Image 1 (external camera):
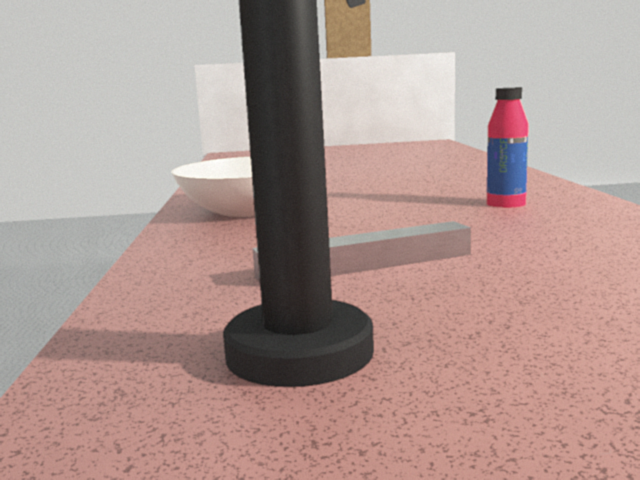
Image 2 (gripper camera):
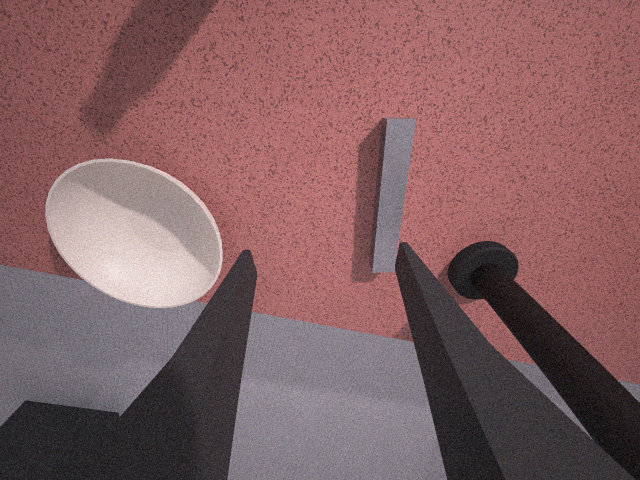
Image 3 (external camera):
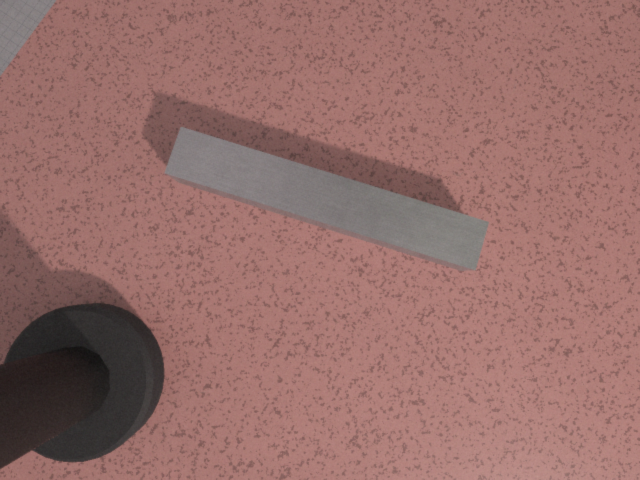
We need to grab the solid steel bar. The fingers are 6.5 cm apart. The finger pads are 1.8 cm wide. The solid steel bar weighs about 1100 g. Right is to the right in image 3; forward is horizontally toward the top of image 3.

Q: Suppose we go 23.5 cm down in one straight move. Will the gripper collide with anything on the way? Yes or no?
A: Yes
